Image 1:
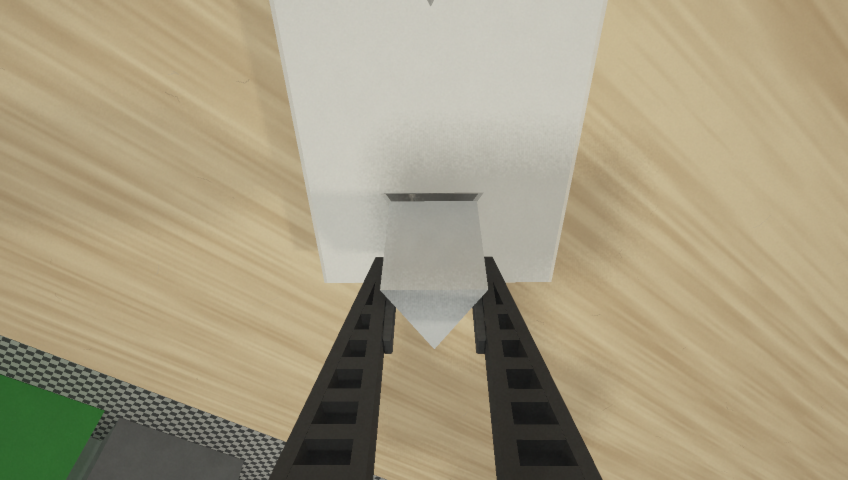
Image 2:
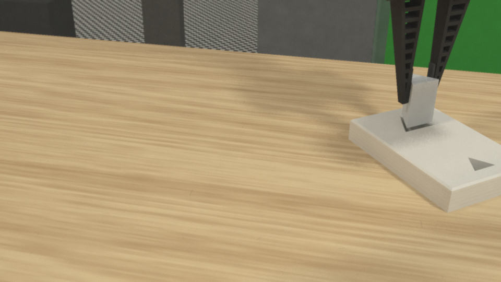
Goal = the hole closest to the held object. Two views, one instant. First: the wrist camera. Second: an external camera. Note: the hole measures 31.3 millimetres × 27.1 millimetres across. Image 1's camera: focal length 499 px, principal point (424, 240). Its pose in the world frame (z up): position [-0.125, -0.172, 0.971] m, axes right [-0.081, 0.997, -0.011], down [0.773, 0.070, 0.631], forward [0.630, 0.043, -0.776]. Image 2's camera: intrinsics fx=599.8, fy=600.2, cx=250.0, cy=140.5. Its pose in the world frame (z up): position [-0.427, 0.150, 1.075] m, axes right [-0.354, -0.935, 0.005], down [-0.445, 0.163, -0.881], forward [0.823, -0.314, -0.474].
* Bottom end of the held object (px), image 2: (413, 121)
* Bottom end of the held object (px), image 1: (433, 221)
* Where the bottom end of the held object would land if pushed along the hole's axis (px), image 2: (413, 123)
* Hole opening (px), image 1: (432, 217)
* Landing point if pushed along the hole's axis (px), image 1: (433, 216)
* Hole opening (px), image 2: (413, 123)
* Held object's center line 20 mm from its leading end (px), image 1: (433, 260)
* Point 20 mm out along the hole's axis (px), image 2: (416, 103)
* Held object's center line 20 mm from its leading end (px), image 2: (416, 101)
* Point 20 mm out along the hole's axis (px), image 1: (432, 254)
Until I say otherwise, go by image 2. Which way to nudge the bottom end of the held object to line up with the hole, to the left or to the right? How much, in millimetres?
Right, 0.2 mm
